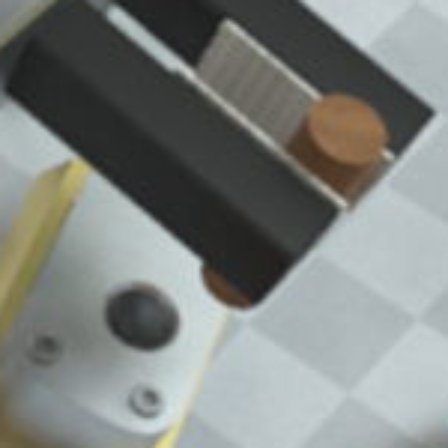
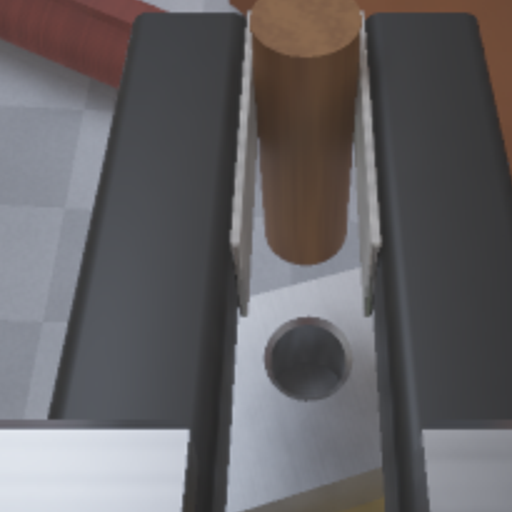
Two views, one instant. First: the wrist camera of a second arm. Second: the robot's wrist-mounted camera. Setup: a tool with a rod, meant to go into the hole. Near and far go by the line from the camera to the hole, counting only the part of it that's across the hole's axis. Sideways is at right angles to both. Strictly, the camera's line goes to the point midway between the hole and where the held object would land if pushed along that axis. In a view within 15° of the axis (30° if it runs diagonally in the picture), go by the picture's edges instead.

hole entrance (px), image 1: [141, 316]
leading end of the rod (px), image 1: [235, 278]
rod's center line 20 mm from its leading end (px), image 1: [295, 198]
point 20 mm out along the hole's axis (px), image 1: [191, 244]
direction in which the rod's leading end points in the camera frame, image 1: [-0.20, 0.42, 0.89]
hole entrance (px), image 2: [308, 357]
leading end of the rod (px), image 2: [305, 229]
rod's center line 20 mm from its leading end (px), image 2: [305, 126]
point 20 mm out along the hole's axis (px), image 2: [308, 285]
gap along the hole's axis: 20.1 mm
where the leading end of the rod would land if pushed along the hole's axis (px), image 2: [305, 306]
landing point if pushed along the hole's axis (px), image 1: [182, 348]
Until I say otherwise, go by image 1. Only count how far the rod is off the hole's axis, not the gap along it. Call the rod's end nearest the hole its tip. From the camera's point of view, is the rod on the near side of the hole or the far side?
The near side.
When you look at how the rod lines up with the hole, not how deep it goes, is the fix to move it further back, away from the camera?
Yes
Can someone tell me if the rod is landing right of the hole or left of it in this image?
It's landing right of it.
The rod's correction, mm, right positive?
-7.7 mm
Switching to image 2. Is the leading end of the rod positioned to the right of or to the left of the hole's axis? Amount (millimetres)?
left, 0.4 mm
